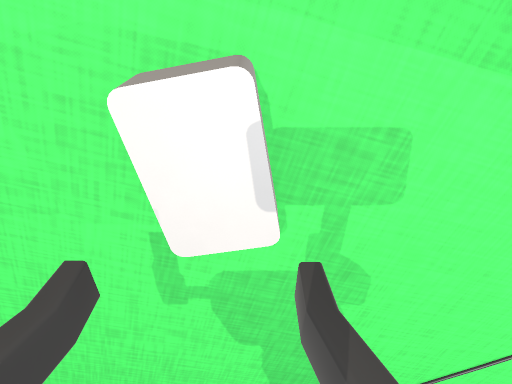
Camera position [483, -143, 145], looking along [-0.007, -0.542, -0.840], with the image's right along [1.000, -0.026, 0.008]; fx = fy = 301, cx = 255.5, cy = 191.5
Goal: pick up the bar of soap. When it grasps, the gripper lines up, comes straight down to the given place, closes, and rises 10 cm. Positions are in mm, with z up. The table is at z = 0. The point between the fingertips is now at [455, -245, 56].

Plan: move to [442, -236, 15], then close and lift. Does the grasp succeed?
No

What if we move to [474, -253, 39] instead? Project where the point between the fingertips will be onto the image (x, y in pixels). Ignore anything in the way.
[242, 263]

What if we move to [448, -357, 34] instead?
[212, 365]

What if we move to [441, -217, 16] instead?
[173, 178]

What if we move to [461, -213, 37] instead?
[207, 193]

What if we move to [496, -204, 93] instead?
[312, 280]

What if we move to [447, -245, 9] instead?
[195, 214]
